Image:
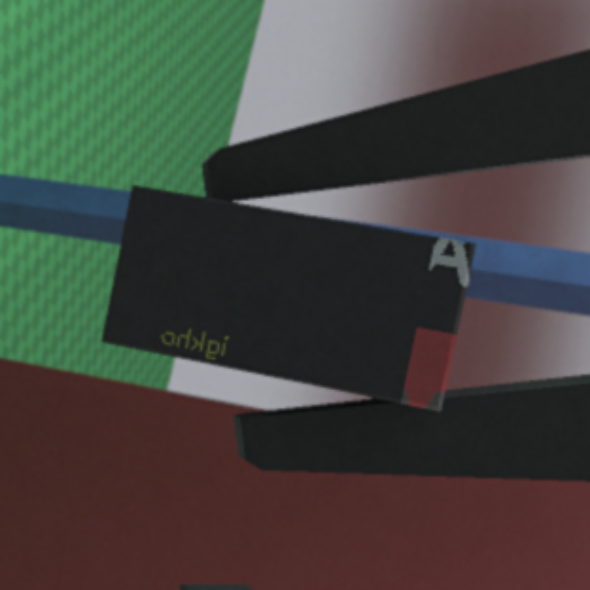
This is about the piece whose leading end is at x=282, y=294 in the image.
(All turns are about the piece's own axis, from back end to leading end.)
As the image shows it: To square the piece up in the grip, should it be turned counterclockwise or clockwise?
Counterclockwise
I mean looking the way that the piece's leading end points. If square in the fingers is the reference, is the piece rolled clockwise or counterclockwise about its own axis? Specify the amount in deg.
Counterclockwise, 18 deg
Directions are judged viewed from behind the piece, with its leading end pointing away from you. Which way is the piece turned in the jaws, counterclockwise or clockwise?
Counterclockwise
